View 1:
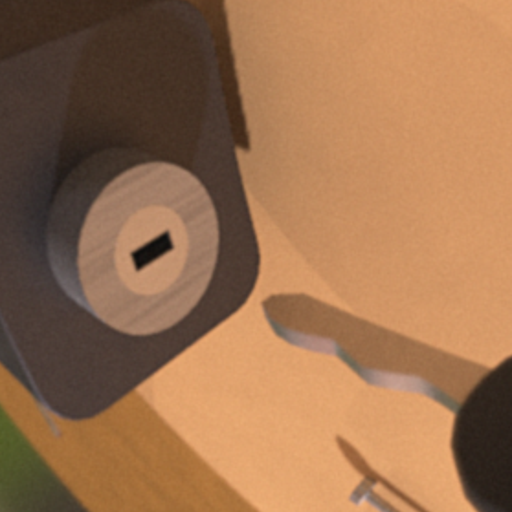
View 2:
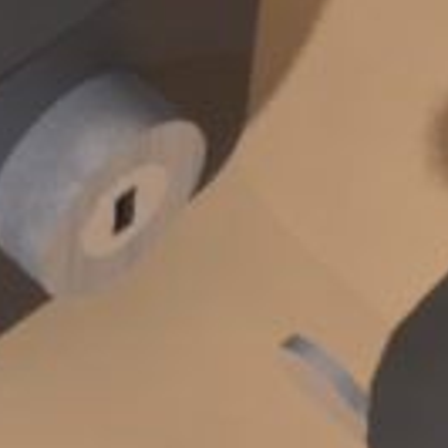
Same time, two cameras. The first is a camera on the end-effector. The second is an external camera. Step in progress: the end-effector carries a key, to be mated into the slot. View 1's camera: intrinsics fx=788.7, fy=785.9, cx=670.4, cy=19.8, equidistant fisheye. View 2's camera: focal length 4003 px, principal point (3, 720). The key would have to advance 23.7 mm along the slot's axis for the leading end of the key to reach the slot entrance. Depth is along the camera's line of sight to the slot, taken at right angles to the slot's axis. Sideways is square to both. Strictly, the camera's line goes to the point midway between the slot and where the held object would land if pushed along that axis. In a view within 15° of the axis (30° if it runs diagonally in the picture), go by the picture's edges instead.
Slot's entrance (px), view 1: (152, 250)
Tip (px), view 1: (268, 306)
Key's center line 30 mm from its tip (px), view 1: (498, 404)
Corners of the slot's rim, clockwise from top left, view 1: (129, 252), (168, 229), (174, 248), (136, 272)
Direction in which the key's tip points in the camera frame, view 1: [-0.93, -0.12, 0.34]
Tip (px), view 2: (285, 344)
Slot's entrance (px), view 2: (124, 210)
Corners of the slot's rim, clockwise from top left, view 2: (115, 198), (136, 183), (133, 223), (112, 237)
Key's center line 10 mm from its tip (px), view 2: (353, 404)
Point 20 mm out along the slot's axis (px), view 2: (254, 328)
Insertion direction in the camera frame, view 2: [-0.66, -0.65, 0.36]
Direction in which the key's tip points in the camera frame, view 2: [-0.66, -0.65, 0.38]
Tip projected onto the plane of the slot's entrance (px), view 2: (130, 204)
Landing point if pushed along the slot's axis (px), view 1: (148, 246)
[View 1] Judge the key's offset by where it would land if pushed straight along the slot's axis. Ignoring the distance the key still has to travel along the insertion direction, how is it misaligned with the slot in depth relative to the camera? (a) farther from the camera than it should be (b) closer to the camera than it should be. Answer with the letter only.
b
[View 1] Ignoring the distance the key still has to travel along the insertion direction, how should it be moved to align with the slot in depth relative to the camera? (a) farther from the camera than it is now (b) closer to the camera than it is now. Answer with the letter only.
a
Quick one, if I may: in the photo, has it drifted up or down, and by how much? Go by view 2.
Up, 0.9 mm
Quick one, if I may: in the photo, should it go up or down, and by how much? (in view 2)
Down, 0.9 mm
